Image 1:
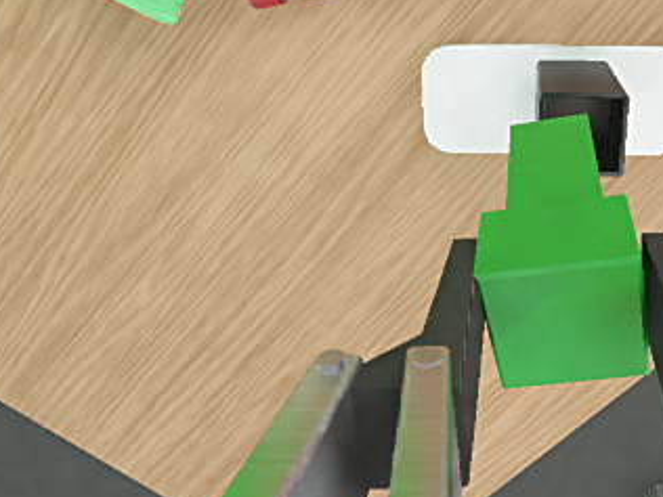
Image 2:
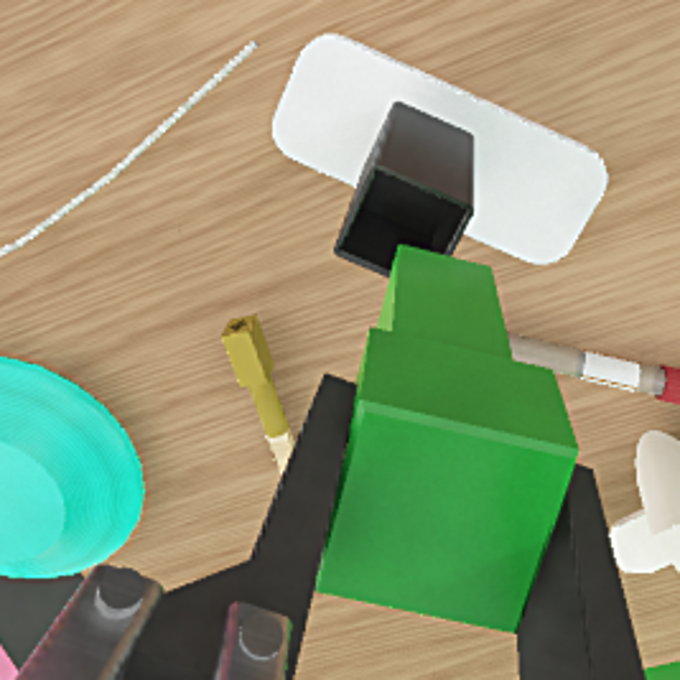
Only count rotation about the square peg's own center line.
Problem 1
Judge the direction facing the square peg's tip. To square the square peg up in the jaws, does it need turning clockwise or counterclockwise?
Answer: Counterclockwise
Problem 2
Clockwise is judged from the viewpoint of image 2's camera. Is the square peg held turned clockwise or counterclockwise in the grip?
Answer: Counterclockwise
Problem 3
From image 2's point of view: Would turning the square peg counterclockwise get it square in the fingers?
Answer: No
